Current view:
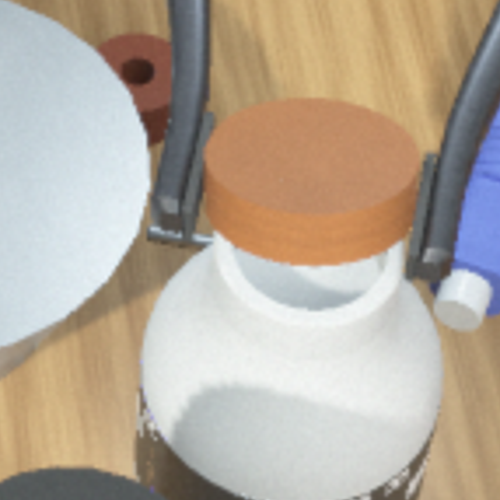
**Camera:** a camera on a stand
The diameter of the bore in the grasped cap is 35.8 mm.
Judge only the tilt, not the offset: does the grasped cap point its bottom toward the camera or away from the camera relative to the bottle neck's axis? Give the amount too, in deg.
19.7 deg toward
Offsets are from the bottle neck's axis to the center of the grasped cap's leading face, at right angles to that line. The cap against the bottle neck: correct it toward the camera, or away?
toward the camera
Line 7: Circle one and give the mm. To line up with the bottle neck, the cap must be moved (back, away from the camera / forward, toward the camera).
Forward, toward the camera, 2 mm
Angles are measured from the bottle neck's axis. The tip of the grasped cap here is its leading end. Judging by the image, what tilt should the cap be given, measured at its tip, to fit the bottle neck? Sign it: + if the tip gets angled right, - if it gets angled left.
-5.5°
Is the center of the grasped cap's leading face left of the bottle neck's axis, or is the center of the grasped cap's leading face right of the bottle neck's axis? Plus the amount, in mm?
1 mm left
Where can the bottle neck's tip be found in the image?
(309, 245)
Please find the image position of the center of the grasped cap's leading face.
(310, 205)
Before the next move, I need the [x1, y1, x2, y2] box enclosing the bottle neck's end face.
[218, 172, 400, 321]
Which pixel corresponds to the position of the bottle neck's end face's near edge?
(298, 320)
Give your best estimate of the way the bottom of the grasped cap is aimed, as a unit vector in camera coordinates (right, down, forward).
[0.03, 0.88, 0.48]
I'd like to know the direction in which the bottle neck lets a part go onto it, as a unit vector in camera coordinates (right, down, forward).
[-0.01, 0.66, 0.75]
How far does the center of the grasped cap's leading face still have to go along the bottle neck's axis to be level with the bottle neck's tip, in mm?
9 mm
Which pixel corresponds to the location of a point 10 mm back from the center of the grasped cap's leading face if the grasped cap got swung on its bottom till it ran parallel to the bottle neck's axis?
(314, 173)
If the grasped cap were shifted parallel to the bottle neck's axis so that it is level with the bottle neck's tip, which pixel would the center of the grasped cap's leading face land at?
(305, 234)
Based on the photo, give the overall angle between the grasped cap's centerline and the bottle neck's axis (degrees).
20.5
